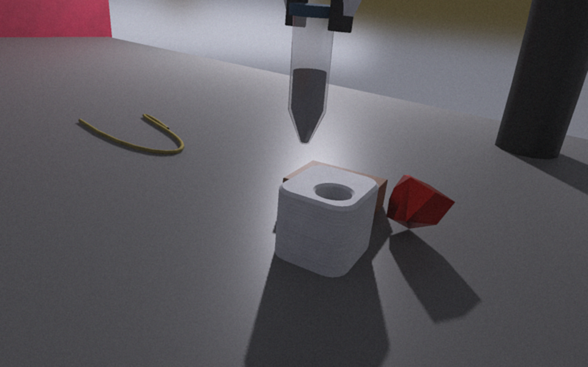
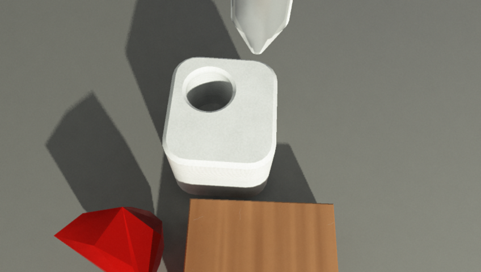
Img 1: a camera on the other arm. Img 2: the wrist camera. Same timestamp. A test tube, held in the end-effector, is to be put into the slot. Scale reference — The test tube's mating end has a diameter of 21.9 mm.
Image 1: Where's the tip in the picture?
[304, 142]

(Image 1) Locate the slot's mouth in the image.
[333, 191]

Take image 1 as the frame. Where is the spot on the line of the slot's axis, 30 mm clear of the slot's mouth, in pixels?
[340, 144]

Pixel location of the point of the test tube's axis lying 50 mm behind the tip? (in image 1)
[311, 55]

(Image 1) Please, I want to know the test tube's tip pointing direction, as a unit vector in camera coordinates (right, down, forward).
[-0.06, 0.90, 0.44]

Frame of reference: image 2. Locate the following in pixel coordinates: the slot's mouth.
[209, 88]

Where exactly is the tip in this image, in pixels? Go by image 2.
[257, 49]

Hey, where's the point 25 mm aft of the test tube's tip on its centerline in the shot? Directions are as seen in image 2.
[261, 3]

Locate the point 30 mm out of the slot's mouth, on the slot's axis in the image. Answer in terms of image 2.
[205, 49]

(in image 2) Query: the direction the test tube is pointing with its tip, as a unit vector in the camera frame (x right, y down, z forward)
[-0.02, 0.46, 0.89]

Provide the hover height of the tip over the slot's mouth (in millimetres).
26.9 mm

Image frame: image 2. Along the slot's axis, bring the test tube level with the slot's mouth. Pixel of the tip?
[253, 84]

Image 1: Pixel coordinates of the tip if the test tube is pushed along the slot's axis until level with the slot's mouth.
[300, 184]

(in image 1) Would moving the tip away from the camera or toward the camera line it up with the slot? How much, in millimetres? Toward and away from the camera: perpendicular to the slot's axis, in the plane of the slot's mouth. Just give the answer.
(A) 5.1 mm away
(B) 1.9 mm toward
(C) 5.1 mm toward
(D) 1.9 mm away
C

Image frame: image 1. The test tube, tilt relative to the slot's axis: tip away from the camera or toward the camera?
Away

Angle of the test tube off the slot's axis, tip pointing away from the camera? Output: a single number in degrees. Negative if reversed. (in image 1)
2

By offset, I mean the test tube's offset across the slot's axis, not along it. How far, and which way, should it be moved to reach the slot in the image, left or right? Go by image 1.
20.7 mm right

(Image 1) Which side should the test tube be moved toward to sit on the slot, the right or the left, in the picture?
right

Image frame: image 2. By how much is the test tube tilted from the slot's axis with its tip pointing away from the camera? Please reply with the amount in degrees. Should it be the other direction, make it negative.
-2

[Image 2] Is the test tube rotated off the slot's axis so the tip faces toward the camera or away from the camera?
Toward
